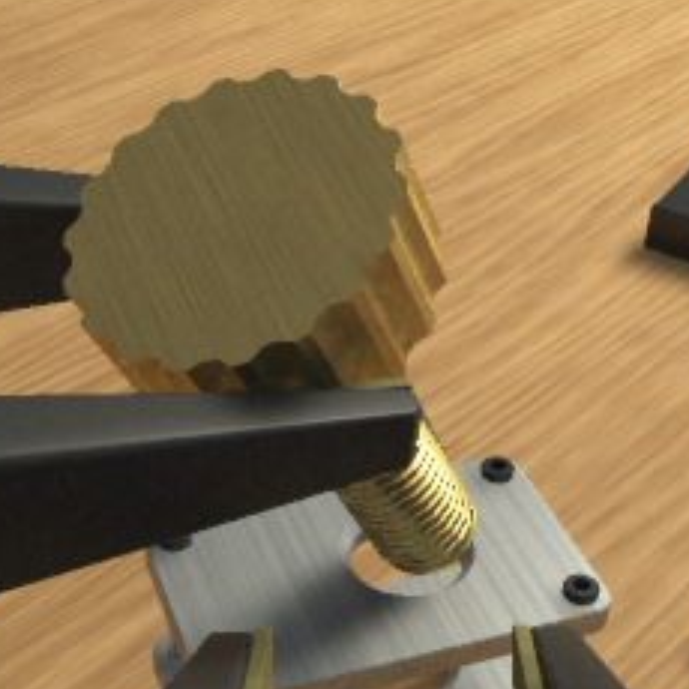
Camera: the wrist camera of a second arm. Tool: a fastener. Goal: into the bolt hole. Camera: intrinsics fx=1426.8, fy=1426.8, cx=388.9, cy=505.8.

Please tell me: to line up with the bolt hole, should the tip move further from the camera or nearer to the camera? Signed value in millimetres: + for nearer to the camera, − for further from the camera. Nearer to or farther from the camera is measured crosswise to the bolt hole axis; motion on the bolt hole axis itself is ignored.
0.8
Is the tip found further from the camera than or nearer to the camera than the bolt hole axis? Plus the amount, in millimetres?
further, 0.8 mm
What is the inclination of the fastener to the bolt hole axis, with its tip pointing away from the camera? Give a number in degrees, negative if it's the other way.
23.9
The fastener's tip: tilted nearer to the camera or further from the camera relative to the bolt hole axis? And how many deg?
further, 23.9 degrees
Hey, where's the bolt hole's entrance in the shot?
(406, 548)
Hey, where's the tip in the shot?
(426, 528)
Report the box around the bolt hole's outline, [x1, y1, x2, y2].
[349, 511, 463, 588]
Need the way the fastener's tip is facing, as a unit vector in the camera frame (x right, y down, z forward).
[0.29, 0.45, 0.85]
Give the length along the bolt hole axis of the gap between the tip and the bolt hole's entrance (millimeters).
4.6 mm
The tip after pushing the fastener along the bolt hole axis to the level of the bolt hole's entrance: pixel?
(424, 547)
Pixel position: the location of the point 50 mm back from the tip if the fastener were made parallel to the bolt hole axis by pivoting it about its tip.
(447, 296)
